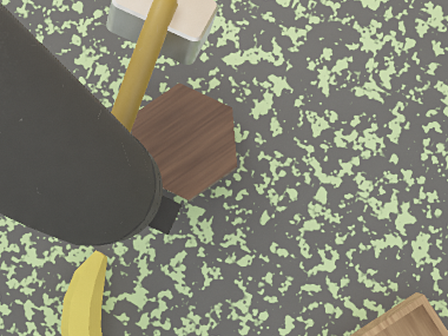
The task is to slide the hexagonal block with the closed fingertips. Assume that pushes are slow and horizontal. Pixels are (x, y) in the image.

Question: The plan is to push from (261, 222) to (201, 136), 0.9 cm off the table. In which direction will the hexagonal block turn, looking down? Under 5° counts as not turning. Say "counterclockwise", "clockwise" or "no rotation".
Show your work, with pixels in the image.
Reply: In the image, it goes mostly up.
The center of mass is at (184, 143).
The push's line passes right of the center of mass.
Pushing up, right of the center of mass, turns it counterclockwise.
Answer: counterclockwise
